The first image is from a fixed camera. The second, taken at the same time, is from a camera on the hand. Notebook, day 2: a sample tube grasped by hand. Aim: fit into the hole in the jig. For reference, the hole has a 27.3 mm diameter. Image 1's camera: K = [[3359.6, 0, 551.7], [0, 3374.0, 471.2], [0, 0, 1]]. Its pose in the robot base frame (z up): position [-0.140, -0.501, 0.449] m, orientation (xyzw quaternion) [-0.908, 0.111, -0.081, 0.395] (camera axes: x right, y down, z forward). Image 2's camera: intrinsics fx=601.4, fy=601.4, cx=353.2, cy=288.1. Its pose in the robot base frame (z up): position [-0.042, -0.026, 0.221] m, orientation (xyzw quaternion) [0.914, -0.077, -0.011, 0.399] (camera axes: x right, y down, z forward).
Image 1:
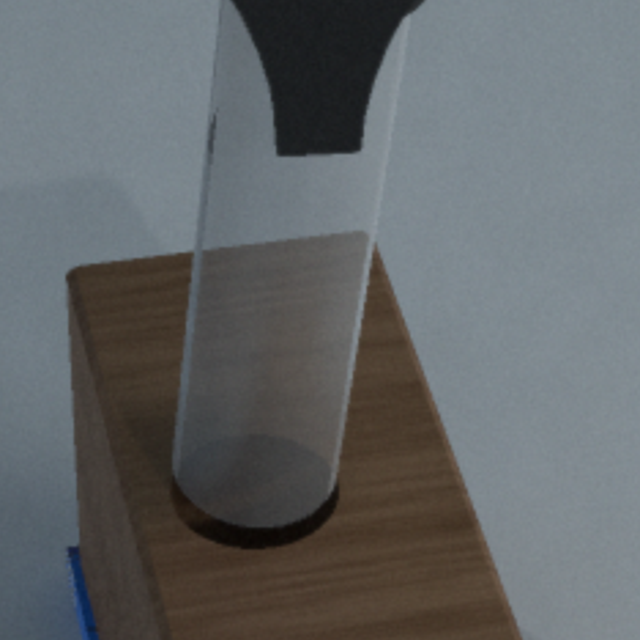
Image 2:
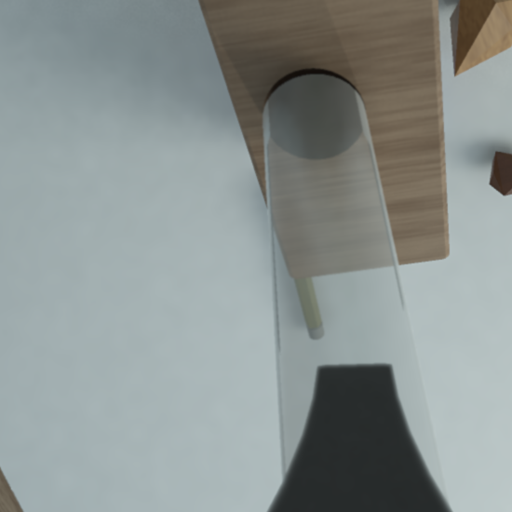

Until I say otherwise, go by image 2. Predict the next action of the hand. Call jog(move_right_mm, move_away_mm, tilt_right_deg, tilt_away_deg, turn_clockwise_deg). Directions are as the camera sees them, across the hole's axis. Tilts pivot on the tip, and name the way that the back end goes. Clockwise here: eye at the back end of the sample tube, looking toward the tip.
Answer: jog(0.1, 1.8, -5, -6, 0)
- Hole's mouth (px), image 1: (254, 490)
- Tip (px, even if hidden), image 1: (254, 468)
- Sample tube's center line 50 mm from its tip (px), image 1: (283, 249)
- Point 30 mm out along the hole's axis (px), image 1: (254, 348)
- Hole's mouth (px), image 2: (314, 116)
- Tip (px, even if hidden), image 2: (314, 117)
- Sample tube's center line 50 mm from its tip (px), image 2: (334, 266)
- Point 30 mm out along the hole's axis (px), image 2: (314, 186)
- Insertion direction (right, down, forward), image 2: [-0.04, -0.73, 0.68]
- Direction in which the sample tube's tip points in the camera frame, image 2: [-0.12, -0.80, 0.59]
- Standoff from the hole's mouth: 3.2 mm
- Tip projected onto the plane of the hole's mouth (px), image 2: (314, 110)
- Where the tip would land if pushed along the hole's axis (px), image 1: (254, 483)
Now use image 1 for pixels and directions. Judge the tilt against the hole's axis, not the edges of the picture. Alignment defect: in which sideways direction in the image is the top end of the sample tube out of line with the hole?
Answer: Right
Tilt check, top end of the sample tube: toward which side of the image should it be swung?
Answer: Left
